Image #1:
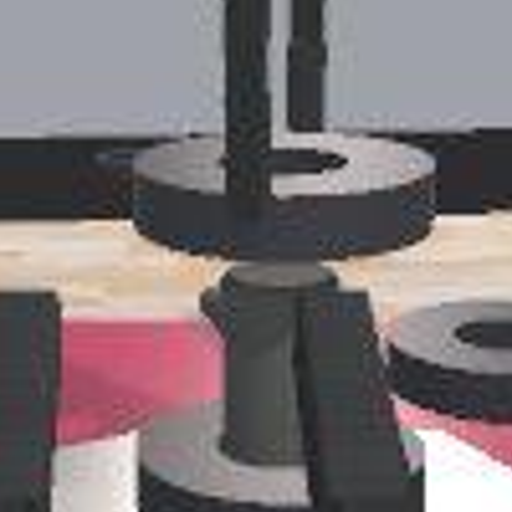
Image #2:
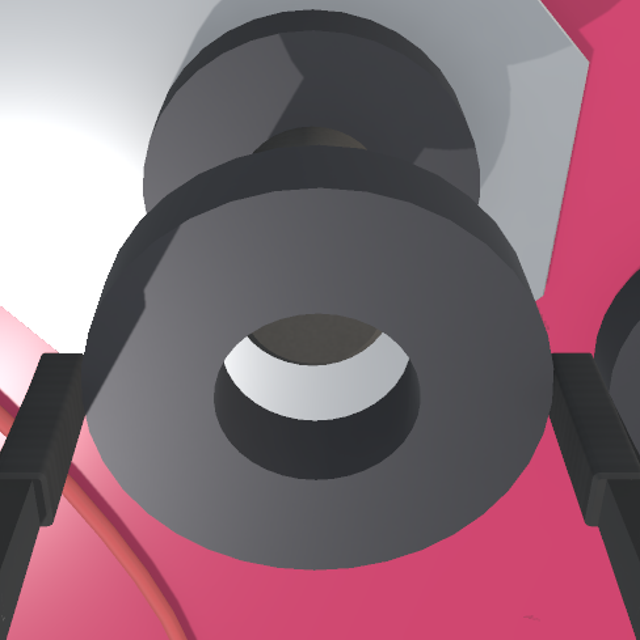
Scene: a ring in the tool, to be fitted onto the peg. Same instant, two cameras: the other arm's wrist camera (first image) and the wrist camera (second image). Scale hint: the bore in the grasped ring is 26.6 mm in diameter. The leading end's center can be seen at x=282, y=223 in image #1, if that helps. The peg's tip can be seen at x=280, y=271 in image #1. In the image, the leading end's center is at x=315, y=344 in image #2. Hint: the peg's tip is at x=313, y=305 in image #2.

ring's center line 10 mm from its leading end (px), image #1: x=282, y=175
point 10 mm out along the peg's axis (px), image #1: x=280, y=223
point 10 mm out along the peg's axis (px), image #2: x=314, y=342
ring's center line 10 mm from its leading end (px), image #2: x=316, y=387
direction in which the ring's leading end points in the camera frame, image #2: [0.00, -0.50, 0.87]
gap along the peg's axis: 10 mm
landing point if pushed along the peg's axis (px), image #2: x=315, y=307
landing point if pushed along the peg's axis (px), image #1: x=282, y=271
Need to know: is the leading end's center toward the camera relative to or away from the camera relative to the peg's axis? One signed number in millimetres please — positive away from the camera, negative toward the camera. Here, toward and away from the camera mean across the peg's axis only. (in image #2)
0
